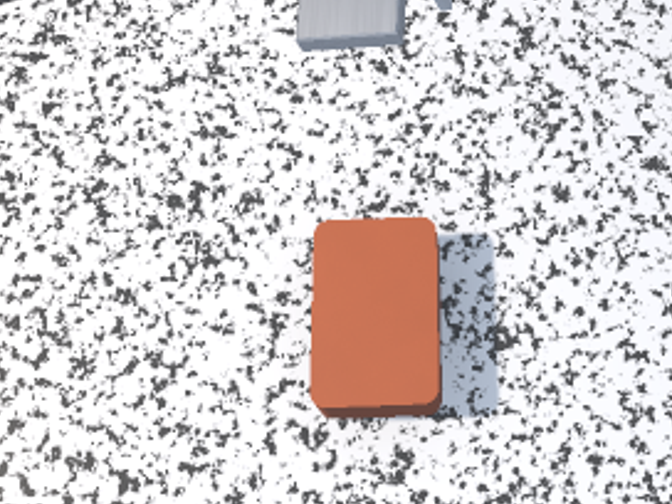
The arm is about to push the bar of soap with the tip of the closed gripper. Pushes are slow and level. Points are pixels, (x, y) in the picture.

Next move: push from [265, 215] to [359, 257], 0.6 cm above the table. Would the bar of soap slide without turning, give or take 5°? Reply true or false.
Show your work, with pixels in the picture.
In the picture, it goes mostly right.
The center of mass is at [377, 317].
The push's line passes above the center of mass.
Pushing right, above the center of mass, turns it clockwise.
Answer: false
